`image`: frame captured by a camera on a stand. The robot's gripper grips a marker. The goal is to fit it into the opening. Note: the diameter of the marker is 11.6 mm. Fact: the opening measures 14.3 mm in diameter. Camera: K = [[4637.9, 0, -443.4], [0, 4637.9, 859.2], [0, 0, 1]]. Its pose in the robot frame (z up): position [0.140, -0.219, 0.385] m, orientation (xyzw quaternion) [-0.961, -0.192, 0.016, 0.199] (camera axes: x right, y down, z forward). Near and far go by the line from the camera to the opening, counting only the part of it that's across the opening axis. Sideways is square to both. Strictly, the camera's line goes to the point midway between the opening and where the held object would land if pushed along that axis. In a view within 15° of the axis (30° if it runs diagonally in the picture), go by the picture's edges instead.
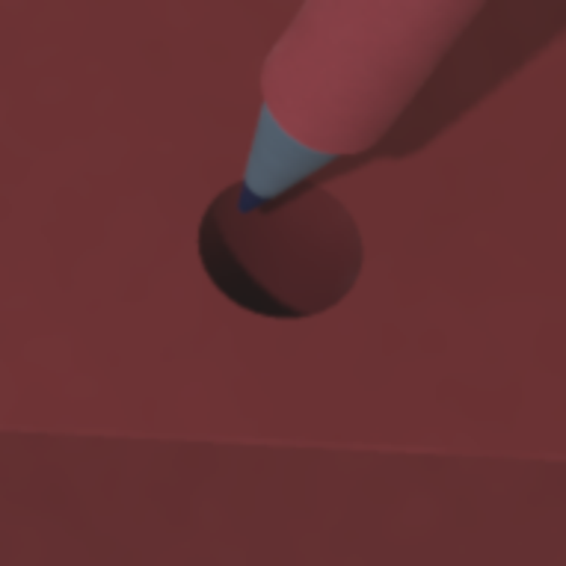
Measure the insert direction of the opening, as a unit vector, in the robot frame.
[0.00, 0.00, -1.00]
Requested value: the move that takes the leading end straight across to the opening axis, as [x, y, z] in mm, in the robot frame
[4.1, -1.6, 0.0]
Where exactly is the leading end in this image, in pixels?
(244, 207)
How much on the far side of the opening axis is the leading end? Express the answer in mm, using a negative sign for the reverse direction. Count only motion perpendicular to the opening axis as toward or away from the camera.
2
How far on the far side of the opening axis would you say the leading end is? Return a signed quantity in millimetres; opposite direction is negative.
2
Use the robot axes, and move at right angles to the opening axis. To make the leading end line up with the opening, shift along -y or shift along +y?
-y
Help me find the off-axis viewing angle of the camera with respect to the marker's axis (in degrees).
37
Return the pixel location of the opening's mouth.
(280, 246)
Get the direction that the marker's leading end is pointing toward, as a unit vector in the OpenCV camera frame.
[-0.23, 0.37, 0.90]
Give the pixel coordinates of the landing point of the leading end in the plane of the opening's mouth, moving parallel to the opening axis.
(241, 215)
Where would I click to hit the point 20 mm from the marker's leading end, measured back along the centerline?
(333, 84)
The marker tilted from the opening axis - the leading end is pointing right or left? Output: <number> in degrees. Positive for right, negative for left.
-10
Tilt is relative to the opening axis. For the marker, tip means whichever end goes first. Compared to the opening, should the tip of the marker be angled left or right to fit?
Right.
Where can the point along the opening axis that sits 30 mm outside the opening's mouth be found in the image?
(351, 54)
